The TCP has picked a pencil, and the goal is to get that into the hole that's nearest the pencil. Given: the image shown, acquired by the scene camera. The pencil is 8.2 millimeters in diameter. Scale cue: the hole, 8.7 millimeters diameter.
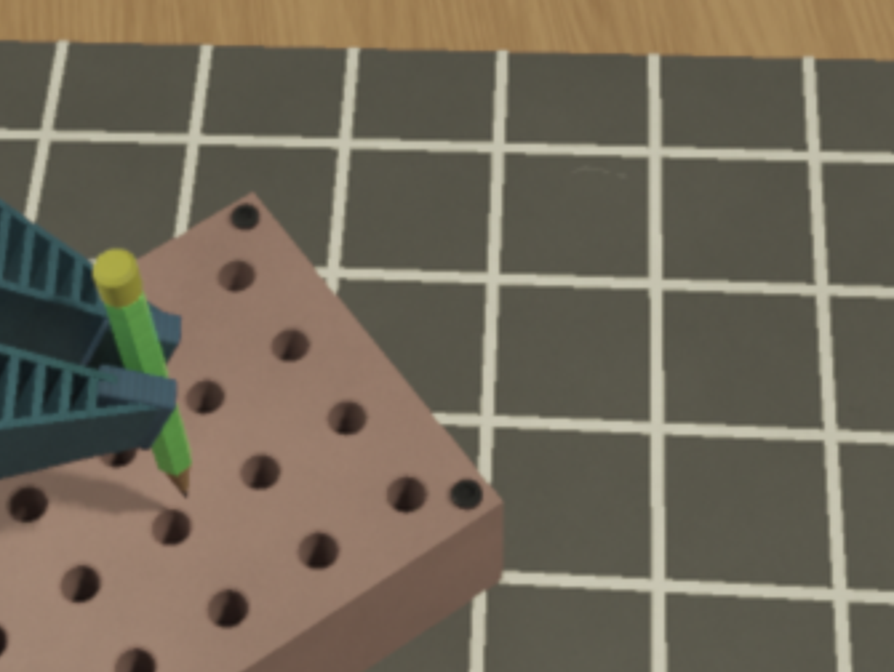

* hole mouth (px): (171, 526)
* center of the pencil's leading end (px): (186, 496)
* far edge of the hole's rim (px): (166, 508)
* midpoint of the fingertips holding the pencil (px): (165, 383)
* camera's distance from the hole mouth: 49.2 cm
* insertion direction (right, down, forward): [0.09, 0.59, 0.80]
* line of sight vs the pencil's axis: 29 degrees
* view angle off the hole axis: 27 degrees
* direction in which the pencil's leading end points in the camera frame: [0.12, 0.60, 0.79]
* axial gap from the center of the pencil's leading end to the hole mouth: 7.7 mm
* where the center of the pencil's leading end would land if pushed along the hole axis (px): (190, 512)
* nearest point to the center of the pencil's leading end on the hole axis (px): (166, 510)
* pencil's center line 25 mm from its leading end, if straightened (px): (172, 441)
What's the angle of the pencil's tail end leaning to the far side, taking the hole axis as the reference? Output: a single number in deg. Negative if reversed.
1
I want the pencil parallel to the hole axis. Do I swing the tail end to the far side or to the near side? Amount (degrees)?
1 degree to the near side
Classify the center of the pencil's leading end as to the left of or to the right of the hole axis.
right
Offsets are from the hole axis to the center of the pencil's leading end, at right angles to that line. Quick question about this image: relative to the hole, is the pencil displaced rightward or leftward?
It's displaced rightward.
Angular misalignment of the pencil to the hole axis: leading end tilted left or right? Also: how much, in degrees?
1 degree right
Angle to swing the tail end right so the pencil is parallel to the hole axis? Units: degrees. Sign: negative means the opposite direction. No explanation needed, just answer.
1
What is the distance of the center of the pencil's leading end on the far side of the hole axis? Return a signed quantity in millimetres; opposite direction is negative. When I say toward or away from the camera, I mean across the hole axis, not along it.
1.9
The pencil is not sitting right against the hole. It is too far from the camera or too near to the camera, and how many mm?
Too far from the camera, by 1.9 mm.
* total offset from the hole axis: 5.1 mm
